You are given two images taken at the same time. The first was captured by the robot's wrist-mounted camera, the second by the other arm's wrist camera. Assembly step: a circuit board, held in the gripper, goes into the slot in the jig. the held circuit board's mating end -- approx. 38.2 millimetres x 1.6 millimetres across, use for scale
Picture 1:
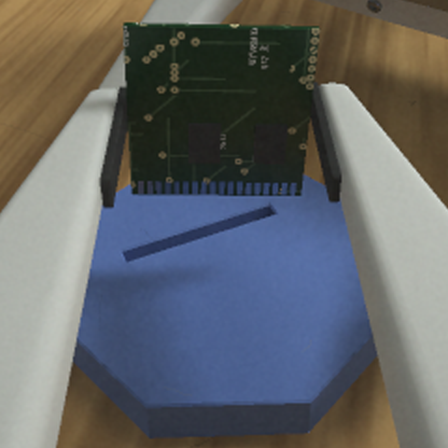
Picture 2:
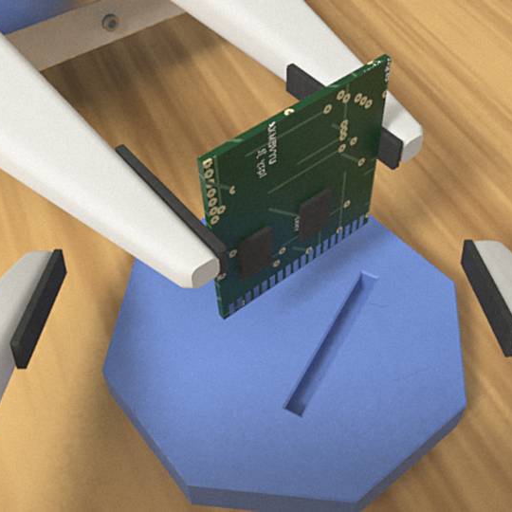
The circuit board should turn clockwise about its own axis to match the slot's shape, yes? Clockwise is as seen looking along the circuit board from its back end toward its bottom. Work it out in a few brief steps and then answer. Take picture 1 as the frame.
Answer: Across its bottom, its midline runs from (132, 192) to (300, 194)
Matched to the slot, that would run from (135, 214) to (290, 174)
So it's rolled about 23° clockwise
Final answer: no
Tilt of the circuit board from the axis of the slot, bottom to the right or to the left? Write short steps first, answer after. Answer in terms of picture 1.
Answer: Bottom at (216, 193)
30 mm back along its center line: (220, 79)
If it were straight, that would be at (213, 79)
The difference has a component of 6.7 px to the right
At about 4.92 px/mm, that's 6.7 / 4.92 = 1.4 mm
Its back end leans asin(1.4 / 30) = 3° that way, so its bottom points to the left
Final answer: left
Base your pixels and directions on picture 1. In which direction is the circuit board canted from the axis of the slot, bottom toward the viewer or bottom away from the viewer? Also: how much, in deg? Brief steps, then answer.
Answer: Bottom at (216, 193)
30 mm back along its center line: (220, 79)
If it were straight, that would be at (213, 79)
The difference has a component of 0.7 px away from the viewer
At about 2.53 px/mm, that's 0.7 / 2.53 = 0.3 mm
Its back end leans asin(0.3 / 30) = 1° that way, so its bottom points toward the viewer
Final answer: toward, 1°
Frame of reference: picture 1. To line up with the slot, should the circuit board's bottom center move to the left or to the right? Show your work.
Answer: Bottom at (216, 193), slot at (201, 231)
Gap along the axis ≈ 19.7 mm
Pushed straight in, it lands at (218, 256)
Its miss has a component of 16.4 px to the right
Scale that way ≈ 4.05 px/mm
Offset = 16.4 / 4.05 = 4.0 mm
Final answer: left
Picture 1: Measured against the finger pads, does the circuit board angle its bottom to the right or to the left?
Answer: left
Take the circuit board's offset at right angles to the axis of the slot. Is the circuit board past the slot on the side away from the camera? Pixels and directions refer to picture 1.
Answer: No
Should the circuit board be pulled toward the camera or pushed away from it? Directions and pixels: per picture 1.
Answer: pushed
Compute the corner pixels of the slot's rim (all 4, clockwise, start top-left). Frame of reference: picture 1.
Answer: (121, 250), (269, 204), (275, 213), (126, 260)
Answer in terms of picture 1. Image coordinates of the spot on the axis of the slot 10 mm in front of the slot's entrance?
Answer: (199, 200)
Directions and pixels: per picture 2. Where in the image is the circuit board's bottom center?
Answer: (297, 266)
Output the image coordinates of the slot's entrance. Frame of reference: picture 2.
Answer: (334, 337)
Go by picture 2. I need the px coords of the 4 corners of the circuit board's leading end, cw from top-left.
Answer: (219, 315), (362, 218), (367, 223), (224, 320)
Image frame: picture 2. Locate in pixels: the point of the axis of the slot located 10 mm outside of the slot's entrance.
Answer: (338, 311)
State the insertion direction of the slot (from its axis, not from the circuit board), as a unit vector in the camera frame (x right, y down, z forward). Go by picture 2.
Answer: [-0.01, 0.64, 0.77]
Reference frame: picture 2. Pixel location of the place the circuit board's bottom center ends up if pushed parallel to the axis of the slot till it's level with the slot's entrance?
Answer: (293, 321)
